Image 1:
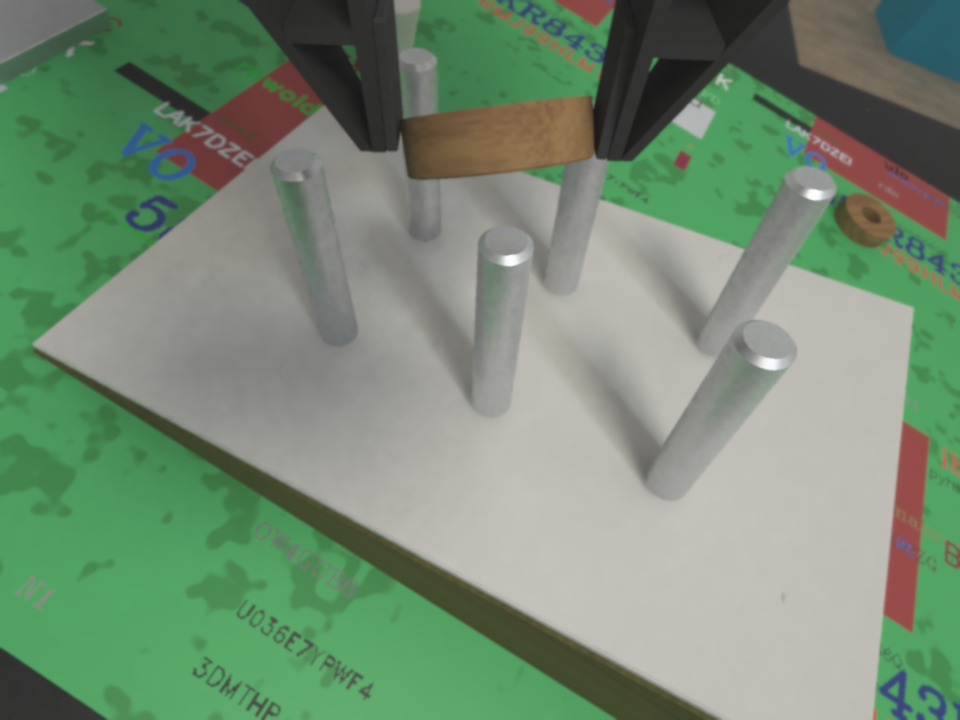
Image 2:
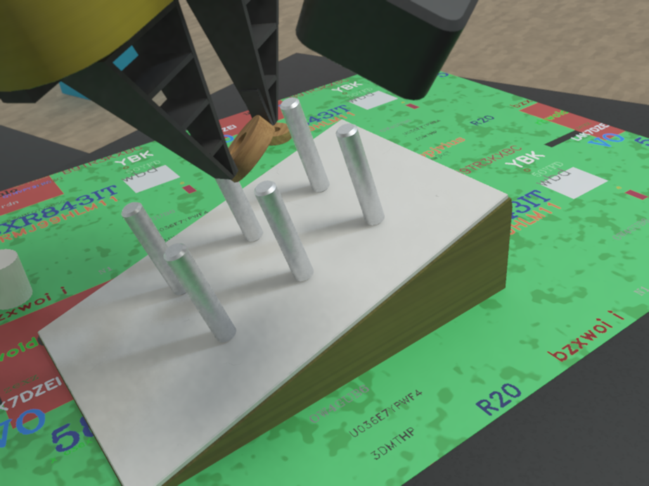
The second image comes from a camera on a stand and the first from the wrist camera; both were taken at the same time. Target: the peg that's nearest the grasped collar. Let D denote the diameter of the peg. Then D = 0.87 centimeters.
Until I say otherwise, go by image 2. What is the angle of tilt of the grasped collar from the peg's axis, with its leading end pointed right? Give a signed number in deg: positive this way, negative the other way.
29
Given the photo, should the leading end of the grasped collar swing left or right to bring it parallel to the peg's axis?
Left
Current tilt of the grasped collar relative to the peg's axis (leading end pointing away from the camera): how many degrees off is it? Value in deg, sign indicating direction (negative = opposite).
-18
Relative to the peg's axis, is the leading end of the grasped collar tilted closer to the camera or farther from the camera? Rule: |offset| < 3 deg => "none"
Closer
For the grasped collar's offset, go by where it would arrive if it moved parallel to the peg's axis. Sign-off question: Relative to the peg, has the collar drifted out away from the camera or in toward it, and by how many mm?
In toward the camera, 4 mm
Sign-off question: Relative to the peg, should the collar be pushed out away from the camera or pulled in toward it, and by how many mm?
Out away from the camera, 4 mm
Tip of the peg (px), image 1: (506, 240)
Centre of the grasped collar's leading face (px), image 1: (500, 166)
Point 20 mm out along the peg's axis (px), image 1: (517, 122)
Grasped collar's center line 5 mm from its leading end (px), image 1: (496, 124)
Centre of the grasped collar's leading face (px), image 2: (254, 155)
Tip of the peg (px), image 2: (264, 186)
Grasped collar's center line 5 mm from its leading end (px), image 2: (242, 146)
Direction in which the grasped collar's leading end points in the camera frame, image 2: [0.76, 0.54, 0.36]
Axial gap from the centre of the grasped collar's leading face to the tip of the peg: 16 mm
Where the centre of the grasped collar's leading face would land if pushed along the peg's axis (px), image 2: (270, 190)
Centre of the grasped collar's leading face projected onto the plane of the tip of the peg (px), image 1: (493, 258)
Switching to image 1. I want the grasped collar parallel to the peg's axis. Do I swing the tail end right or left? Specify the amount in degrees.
Right, 11 deg
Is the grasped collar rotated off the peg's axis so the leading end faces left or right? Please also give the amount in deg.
Right, 11 deg
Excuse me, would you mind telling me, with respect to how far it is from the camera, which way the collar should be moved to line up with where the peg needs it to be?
Farther from the camera
